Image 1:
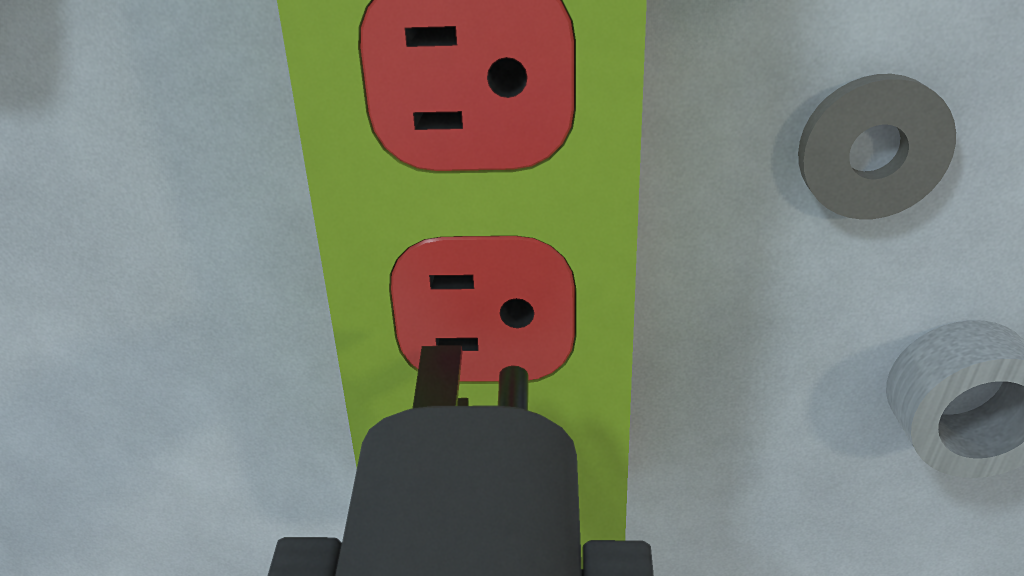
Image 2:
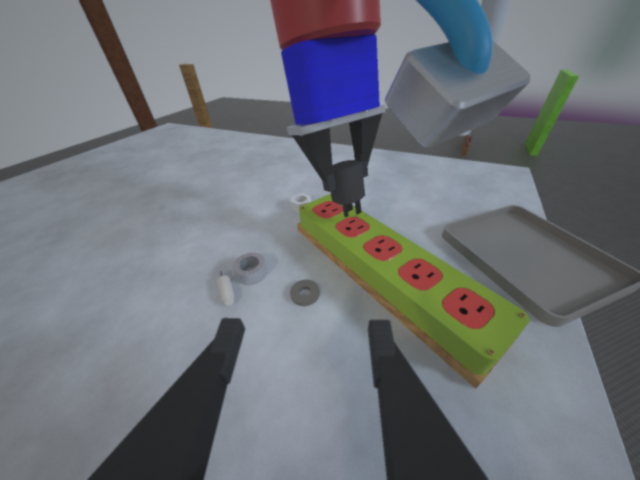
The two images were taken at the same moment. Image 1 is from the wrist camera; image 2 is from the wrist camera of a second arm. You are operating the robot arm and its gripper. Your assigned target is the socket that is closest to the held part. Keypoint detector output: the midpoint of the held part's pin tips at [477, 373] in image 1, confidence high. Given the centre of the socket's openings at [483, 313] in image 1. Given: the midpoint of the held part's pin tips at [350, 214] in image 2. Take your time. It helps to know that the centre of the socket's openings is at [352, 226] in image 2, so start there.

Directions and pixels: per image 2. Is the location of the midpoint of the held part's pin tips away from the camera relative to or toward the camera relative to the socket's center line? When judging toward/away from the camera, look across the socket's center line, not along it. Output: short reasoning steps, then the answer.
Image 2: tip at [350, 214], socket at [352, 226]
Image 1: tip at [477, 373], socket at [483, 313]
Let g be the gap along the axis, d the offset away from image 2's camera, and s the offset to the right in image 2
s ≈ -2.3 mm
In image 2 it looks 12.2 mm out along the axis: 0.79 g + 0.61 d = 12.2
In image 1 it looks 0.6 mm across the axis (right is positive): -0.54 d - 0.84 s = 0.6
Solving: g = 13.5 mm, d = 2.5 mm
Final answer: away
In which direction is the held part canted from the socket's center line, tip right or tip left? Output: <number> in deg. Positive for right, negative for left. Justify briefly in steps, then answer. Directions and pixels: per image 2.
Tip at [350, 214]
30 mm back along its center line: [346, 185]
If it were straight, that would be at [352, 187]
The difference has a component of 5.6 px left
At about 1.08 px/mm, that's 5.6 / 1.08 = 5.2 mm
Its rear end leans asin(5.2 / 30) = 10° that way, so its tip points right
Final answer: 10
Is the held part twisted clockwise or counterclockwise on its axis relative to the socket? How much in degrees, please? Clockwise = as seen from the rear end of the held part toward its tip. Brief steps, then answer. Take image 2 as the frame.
Across its tip, its midline runs from [344, 217] to [356, 211]
Matched to the socket, that would run from [344, 217] to [356, 211]
So it's rolled about 0°
Final answer: 0°
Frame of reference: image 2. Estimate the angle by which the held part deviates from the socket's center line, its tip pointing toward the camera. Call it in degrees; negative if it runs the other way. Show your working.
If it were straight, the held part would be seen about 55° from end-on
It's seen about 65° from end-on
Its rear end leans 65 - 55 = 10° away from the camera, so its tip points toward the camera
Final answer: 10
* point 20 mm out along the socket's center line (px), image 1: [472, 380]
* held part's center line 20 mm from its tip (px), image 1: [469, 477]
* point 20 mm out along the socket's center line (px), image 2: [353, 210]
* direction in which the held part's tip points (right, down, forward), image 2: [0.19, 0.85, 0.49]
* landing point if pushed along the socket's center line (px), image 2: [350, 224]
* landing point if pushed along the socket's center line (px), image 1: [484, 330]
